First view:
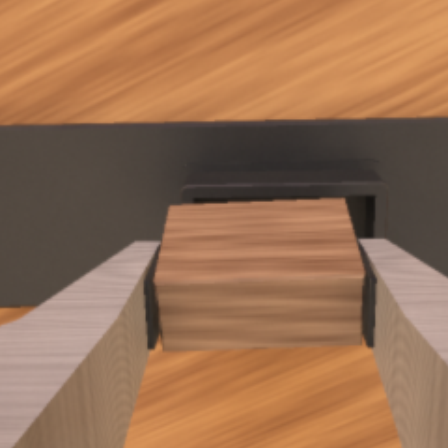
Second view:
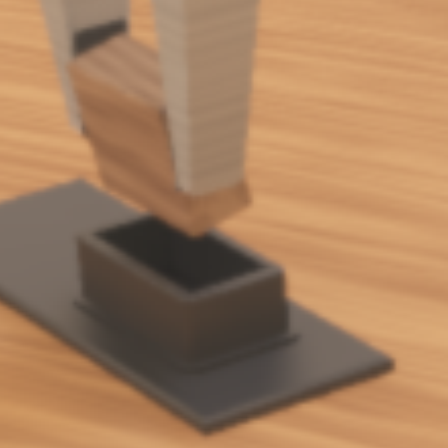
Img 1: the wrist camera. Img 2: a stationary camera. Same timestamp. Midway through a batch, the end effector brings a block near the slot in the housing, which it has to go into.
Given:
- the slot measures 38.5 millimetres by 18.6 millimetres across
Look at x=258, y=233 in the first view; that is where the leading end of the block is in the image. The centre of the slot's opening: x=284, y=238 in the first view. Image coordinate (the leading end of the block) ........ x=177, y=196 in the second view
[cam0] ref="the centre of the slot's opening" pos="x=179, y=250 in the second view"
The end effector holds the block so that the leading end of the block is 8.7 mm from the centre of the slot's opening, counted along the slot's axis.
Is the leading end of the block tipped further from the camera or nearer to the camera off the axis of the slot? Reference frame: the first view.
Nearer

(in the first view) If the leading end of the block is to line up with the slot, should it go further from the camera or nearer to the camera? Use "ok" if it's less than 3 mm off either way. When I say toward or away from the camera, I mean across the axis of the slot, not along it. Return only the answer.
Further

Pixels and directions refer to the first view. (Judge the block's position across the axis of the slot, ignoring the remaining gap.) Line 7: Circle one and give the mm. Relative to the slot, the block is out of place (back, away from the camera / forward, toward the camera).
Forward, toward the camera, 4.3 mm

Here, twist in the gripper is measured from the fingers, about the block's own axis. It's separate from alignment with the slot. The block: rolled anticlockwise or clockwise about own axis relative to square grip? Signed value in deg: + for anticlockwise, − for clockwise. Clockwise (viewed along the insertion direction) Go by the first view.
1

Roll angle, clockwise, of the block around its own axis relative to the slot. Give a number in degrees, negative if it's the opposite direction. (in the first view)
-1
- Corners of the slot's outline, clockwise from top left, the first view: x=193, y=198, x=375, y=195, x=372, y=278, x=196, y=280
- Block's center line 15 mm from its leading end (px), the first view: x=259, y=271
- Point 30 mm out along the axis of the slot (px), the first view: x=290, y=288
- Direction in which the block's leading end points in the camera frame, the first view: [0.00, -0.51, 0.86]
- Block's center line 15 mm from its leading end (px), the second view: x=158, y=132
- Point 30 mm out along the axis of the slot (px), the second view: x=166, y=109
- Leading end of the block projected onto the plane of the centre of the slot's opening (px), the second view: x=180, y=236
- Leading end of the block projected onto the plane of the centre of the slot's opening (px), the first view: x=257, y=221

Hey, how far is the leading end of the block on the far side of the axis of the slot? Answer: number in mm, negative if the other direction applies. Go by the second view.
6.8

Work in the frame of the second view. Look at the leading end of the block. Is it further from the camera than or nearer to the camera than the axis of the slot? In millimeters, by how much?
6.8 mm further

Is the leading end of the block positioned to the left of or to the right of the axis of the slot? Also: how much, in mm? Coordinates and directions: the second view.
0.6 mm right

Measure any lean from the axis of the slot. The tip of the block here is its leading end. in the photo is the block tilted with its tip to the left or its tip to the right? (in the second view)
right

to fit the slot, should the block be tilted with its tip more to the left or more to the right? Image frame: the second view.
left
